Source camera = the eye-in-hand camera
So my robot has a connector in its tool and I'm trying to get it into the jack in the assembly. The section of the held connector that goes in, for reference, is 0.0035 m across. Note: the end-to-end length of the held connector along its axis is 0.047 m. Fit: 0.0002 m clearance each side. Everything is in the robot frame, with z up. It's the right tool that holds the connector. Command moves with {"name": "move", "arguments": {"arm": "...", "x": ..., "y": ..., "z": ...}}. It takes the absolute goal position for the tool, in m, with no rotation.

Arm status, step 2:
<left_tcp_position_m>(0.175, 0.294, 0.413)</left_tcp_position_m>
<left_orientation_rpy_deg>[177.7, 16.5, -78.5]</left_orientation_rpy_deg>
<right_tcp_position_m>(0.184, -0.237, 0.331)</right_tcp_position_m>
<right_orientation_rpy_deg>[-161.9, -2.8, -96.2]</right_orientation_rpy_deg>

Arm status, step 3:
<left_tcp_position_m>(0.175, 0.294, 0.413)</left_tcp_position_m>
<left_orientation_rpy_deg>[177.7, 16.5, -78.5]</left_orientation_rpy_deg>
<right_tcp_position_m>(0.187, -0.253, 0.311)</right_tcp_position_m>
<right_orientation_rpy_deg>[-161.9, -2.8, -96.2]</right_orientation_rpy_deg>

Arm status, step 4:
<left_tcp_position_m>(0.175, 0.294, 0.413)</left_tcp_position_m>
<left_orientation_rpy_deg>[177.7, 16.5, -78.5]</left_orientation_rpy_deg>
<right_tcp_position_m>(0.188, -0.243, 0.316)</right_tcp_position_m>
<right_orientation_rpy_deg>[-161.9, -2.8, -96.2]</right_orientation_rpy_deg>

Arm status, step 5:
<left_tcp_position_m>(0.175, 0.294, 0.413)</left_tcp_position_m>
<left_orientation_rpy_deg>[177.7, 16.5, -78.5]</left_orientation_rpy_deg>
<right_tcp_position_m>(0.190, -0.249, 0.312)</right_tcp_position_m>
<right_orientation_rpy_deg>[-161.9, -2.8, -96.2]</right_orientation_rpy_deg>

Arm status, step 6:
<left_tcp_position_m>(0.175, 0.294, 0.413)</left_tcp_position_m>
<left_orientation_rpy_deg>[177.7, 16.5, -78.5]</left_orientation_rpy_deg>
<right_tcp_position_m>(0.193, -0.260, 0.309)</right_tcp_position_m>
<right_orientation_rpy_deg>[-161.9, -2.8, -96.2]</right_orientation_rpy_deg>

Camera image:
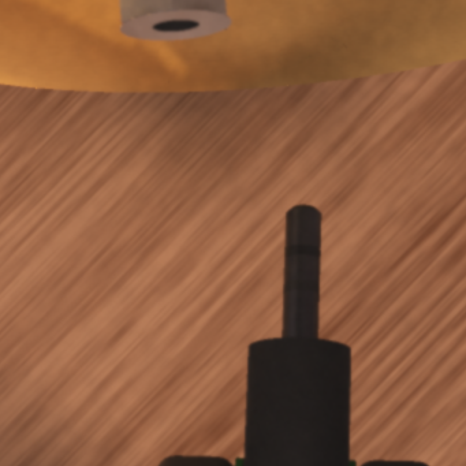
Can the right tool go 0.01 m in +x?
{"name": "move", "arguments": {"arm": "right", "x": 0.203, "y": -0.260, "z": 0.309}}
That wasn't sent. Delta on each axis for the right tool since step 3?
(0.006, -0.007, -0.002)
